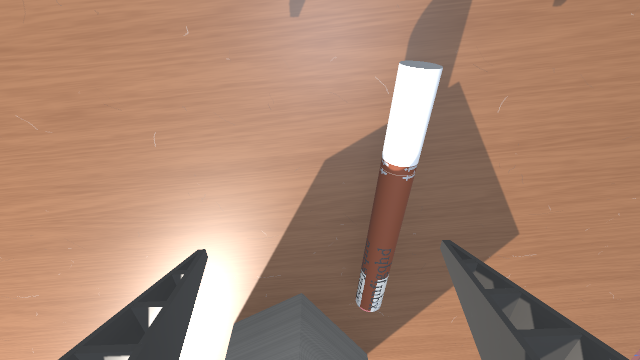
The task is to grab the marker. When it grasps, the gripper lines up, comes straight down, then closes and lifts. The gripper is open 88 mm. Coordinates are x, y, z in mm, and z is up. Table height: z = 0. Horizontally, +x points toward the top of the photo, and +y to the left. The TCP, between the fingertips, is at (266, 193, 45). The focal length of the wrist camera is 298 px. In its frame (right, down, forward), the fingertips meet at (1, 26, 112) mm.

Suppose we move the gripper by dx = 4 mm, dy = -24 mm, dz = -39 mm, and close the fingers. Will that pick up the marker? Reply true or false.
true
